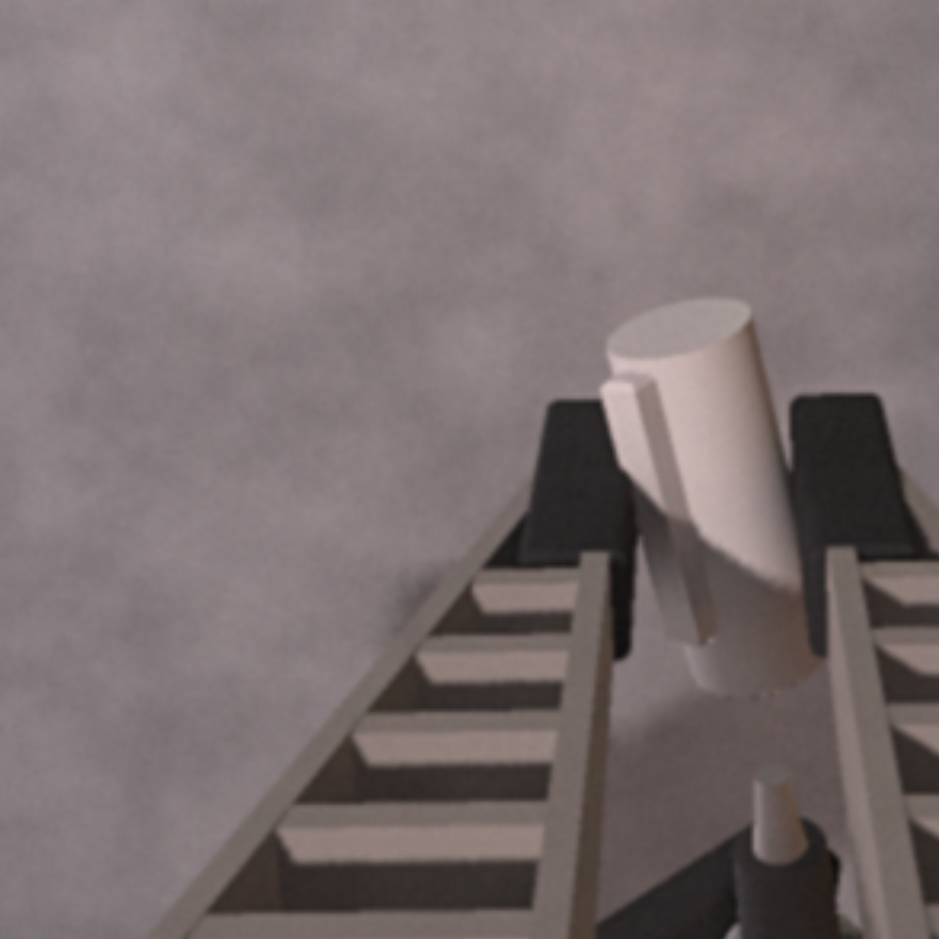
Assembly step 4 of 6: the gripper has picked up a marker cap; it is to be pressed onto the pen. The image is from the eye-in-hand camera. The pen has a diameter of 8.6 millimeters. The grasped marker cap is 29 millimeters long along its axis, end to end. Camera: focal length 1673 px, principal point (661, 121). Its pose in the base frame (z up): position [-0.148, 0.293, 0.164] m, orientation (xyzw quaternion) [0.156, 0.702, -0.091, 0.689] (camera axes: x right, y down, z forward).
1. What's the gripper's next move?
Swing the marker cap's back end 6 deg to the right, pivoting on its leading end. Move the marker cap 0.0035 m nearer to the camera. Then push it straight on.

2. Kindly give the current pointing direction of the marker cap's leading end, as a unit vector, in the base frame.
[0.54, 0.83, -0.16]

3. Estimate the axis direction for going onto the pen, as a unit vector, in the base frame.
[0.57, 0.82, -0.05]

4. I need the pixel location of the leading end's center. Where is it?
(761, 657)

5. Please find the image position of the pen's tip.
(771, 776)

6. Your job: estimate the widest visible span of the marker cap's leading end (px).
142 px

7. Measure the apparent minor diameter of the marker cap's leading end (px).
77 px

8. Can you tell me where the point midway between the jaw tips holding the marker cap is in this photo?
(714, 442)

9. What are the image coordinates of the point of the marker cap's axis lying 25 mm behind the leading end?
(690, 377)

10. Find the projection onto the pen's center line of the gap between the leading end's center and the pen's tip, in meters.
0.0086 m

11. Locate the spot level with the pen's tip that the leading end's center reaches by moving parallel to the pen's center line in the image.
(772, 748)
